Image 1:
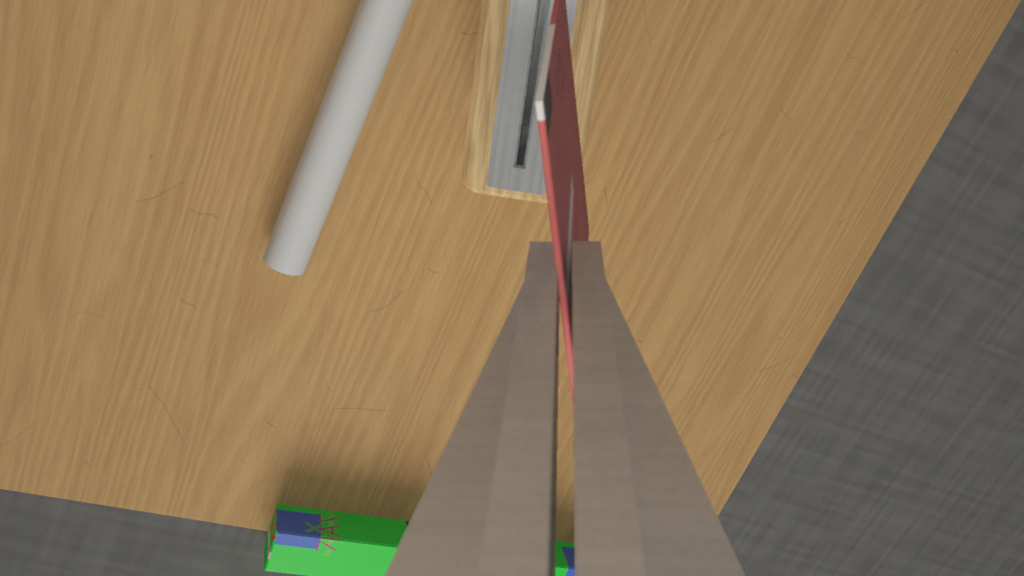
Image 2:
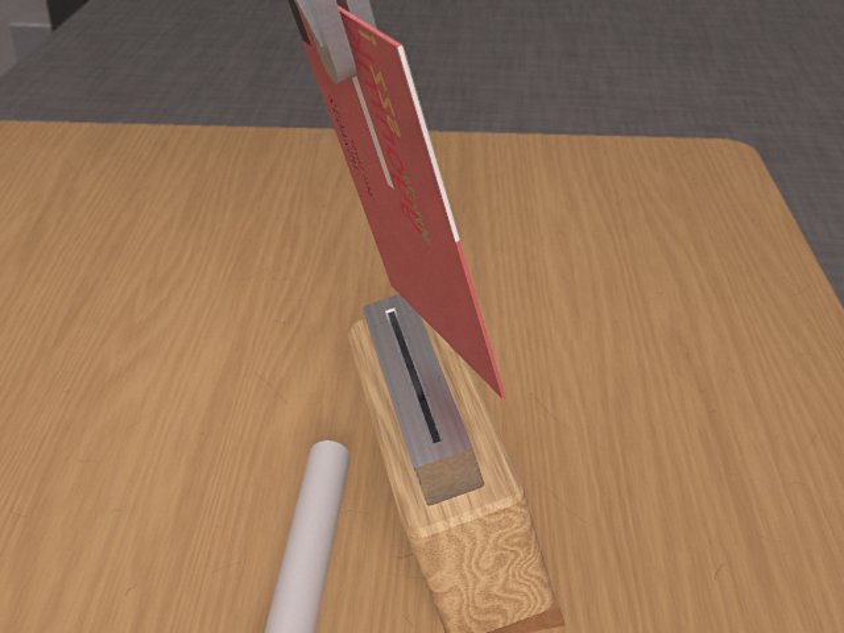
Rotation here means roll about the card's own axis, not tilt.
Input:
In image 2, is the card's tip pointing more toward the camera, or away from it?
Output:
Away

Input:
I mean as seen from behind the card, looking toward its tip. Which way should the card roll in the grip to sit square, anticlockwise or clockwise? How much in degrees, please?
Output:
Clockwise, 5 deg

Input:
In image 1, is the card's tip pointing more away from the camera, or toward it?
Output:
Away

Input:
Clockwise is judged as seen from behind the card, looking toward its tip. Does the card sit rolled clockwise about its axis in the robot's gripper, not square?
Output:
No

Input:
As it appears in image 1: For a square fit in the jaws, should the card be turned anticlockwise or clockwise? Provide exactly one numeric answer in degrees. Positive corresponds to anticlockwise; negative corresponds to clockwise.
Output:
-5

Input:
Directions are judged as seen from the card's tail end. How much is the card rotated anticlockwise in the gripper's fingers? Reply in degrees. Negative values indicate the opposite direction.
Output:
5
